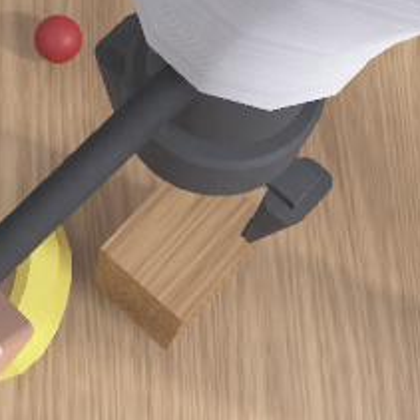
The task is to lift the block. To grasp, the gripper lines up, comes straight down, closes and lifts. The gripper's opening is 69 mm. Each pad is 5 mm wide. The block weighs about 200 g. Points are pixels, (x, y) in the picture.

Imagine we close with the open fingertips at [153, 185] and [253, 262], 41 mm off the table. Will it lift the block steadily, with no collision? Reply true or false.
true
